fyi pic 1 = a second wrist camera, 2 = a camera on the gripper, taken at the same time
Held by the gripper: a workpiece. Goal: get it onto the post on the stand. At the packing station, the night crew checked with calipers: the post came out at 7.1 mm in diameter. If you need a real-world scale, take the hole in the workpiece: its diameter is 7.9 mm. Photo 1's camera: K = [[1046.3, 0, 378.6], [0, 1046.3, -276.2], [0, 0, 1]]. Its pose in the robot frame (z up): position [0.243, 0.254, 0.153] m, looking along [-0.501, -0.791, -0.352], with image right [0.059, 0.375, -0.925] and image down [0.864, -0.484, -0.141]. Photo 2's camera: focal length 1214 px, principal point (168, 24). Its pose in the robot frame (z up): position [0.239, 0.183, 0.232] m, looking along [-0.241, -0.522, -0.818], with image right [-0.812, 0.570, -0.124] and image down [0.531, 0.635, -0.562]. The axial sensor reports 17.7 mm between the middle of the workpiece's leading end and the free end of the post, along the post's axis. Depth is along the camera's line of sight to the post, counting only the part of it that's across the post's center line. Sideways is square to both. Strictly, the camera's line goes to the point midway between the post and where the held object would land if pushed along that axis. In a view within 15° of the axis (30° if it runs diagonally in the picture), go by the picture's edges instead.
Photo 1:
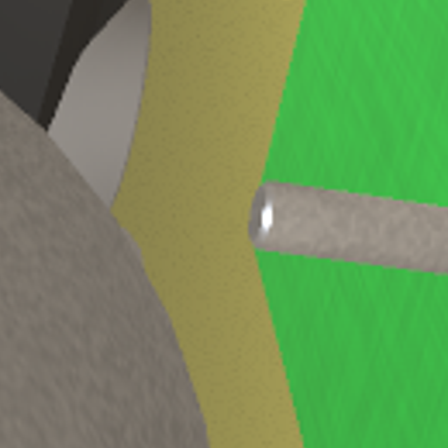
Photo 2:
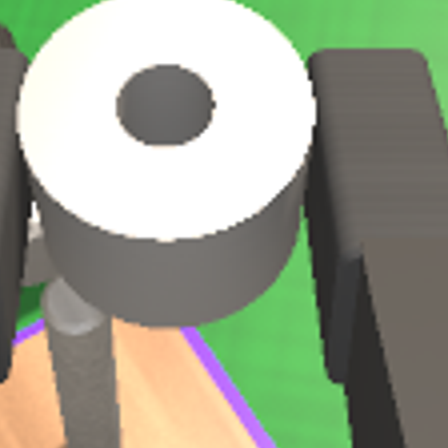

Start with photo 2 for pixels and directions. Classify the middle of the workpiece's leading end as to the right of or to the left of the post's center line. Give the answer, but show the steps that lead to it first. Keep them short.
Leading end at (170, 206), post at (75, 298)
Gap along the axis ≈ 17.7 mm
Pushed straight on, it lands at (170, 296)
Its miss has a component of 95.4 px to the right
Scale that way ≈ 9.87 px/mm
Offset = 95.4 / 9.87 = 9.7 mm
=> Right
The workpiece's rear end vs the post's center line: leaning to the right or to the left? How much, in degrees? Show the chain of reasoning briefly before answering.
Leading end at (170, 206)
10 mm back along its center line: (167, 147)
If it were straight, that would be at (170, 144)
The difference has a component of 3.3 px to the left
At about 11.94 px/mm, that's 3.3 / 11.94 = 0.3 mm
Its rear end leans asin(0.3 / 10) = 2° that way, so its leading end points to the right
=> 2° left
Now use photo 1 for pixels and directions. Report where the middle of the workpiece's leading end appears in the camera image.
(122, 102)
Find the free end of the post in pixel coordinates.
(256, 213)
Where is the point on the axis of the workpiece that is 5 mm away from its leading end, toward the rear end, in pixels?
(75, 96)
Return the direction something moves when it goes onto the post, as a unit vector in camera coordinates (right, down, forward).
[0.92, 0.27, 0.28]
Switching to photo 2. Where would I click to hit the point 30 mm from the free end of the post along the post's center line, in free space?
(52, 131)
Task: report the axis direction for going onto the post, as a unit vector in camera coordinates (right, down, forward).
[0.00, 0.63, 0.78]
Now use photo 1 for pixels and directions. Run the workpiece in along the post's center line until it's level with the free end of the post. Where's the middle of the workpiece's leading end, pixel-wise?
(280, 128)
